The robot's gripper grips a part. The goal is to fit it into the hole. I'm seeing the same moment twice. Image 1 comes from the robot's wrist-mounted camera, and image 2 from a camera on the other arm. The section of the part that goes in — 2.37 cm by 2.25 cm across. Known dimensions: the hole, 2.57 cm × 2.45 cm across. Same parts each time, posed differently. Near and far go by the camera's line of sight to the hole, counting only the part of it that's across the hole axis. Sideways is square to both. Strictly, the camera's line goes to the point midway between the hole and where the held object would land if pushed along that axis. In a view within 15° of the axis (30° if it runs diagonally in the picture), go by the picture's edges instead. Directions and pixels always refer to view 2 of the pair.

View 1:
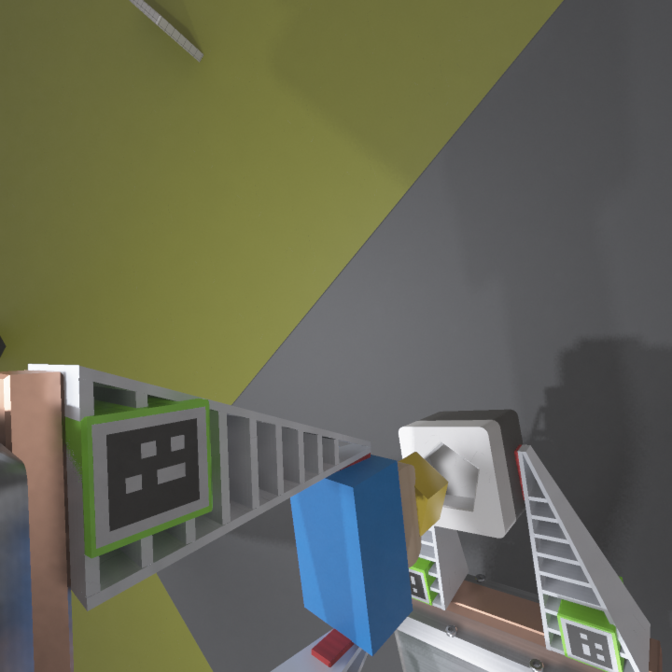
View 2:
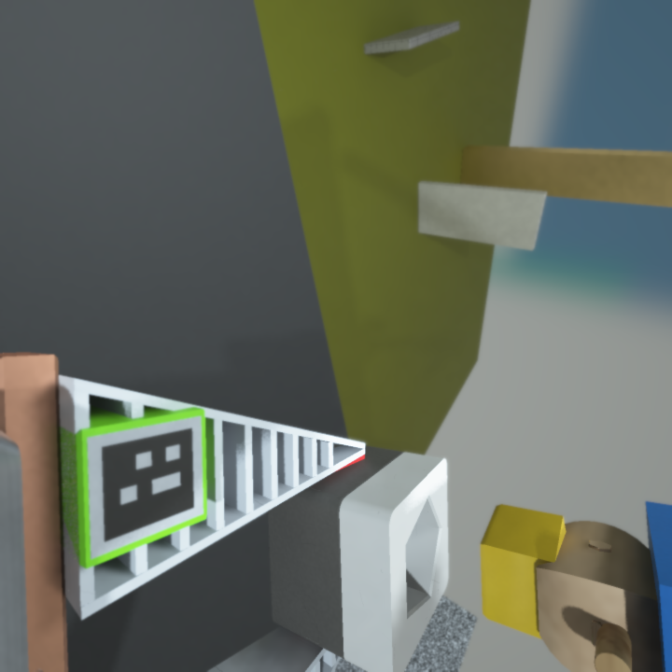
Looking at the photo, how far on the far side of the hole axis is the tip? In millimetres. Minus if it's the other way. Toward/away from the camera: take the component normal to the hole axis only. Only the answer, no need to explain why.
1

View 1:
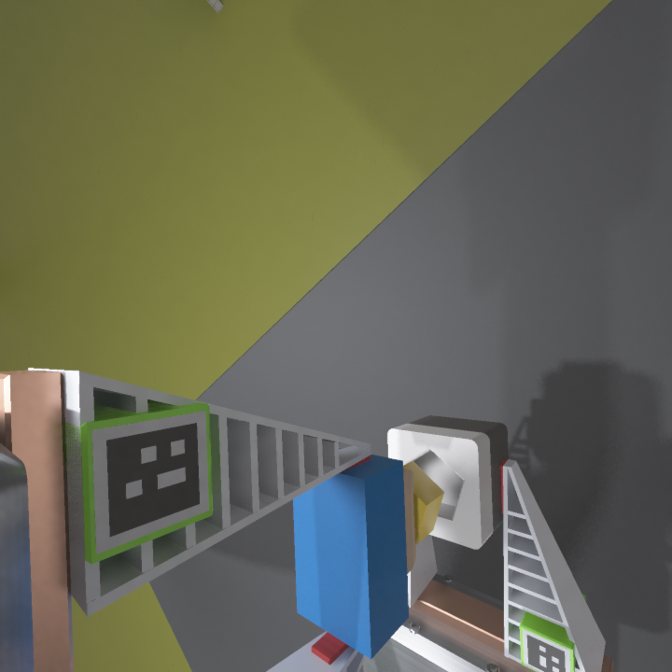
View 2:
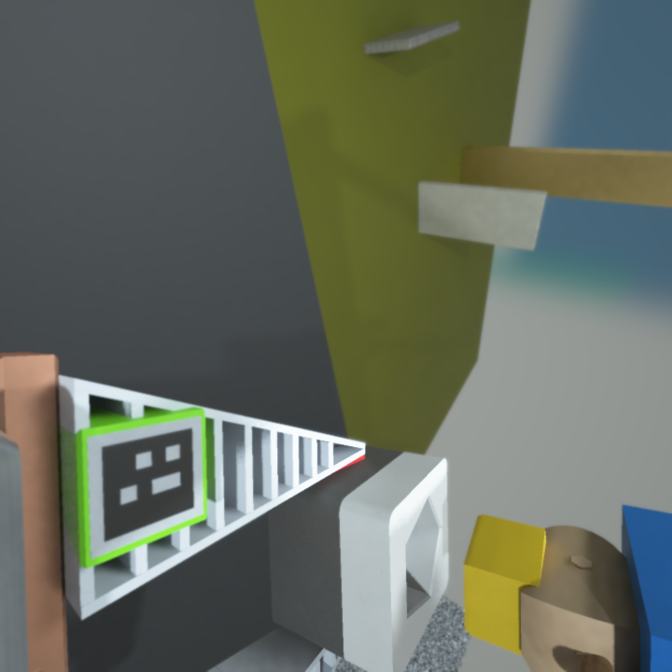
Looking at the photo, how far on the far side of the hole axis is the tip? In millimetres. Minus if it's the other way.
0
